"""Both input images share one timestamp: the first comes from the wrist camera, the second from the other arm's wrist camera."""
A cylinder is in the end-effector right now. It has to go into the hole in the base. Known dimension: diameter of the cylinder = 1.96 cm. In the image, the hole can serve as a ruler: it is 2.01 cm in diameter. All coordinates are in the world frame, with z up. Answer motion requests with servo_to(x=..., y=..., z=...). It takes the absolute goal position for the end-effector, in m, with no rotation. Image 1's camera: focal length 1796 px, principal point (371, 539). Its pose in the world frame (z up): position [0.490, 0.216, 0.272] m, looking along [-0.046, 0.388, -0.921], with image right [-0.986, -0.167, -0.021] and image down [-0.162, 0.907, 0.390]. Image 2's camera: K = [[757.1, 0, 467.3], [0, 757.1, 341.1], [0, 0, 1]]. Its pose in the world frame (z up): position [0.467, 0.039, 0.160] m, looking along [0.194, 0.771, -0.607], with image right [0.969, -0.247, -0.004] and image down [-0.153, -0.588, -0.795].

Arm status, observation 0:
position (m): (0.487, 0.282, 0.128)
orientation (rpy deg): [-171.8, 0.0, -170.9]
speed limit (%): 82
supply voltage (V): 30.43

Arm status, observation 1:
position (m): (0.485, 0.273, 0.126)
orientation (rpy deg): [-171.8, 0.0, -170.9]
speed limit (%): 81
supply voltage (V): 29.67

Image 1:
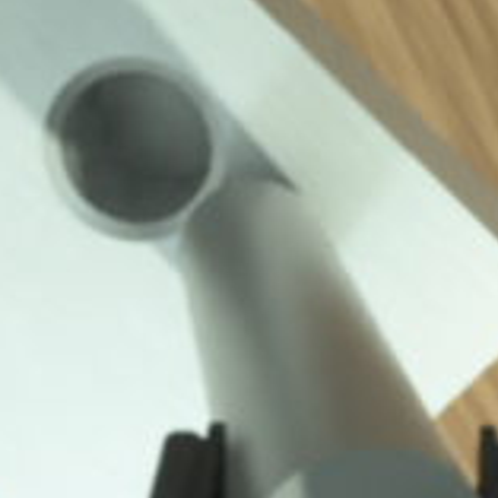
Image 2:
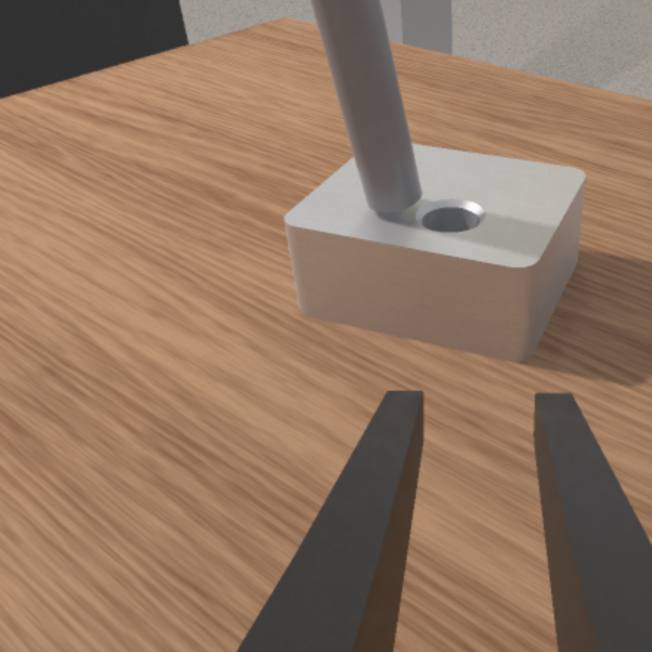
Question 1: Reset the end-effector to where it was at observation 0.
servo_to(x=0.487, y=0.282, z=0.128)
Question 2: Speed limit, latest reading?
81%
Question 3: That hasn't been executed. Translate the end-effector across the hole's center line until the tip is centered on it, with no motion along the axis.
servo_to(x=0.502, y=0.263, z=0.126)
